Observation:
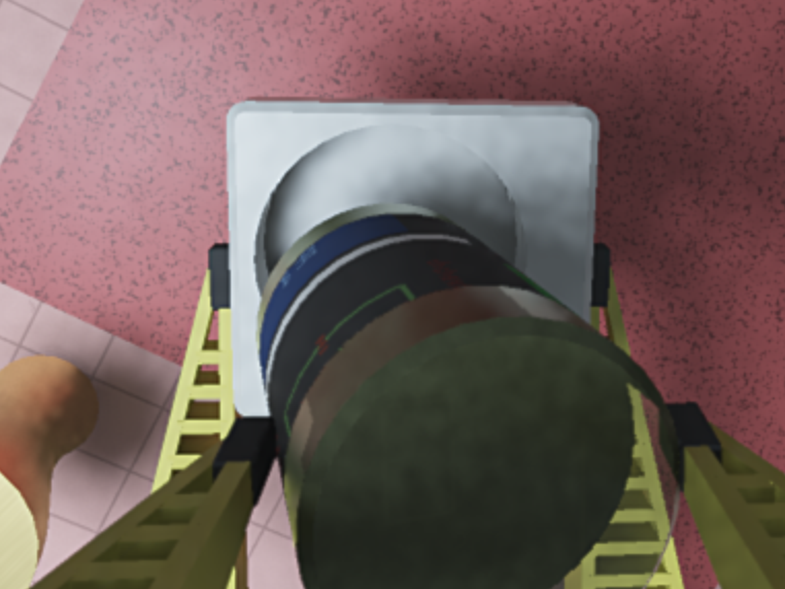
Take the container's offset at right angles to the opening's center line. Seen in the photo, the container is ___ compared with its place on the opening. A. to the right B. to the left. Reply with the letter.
B
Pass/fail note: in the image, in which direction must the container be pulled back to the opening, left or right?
Right
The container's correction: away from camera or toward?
Toward the camera.
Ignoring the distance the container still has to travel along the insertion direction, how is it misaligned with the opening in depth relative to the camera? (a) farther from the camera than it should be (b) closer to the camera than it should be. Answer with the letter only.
a
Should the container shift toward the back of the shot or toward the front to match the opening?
Toward the front
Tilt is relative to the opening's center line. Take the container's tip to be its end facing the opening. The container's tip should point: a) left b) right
b
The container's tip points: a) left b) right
a
